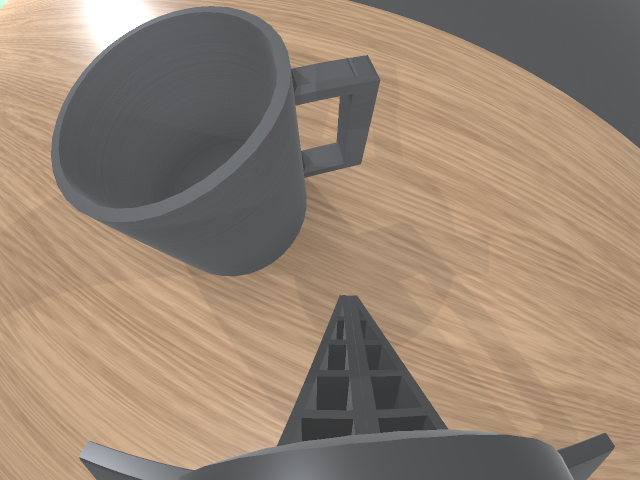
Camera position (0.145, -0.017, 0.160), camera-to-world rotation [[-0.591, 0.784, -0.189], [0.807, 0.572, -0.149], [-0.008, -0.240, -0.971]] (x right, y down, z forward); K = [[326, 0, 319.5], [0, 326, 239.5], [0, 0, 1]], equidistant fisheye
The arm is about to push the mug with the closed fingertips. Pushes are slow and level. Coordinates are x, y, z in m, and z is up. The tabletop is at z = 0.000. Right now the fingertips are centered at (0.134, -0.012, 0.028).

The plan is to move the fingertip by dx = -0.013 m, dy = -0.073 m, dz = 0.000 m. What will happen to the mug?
It slides along with almost no turn.

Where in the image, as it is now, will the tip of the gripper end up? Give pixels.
(232, 181)

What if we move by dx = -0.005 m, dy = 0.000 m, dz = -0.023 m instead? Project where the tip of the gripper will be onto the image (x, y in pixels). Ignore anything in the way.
(350, 297)

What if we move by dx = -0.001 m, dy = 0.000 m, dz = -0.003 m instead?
(348, 302)
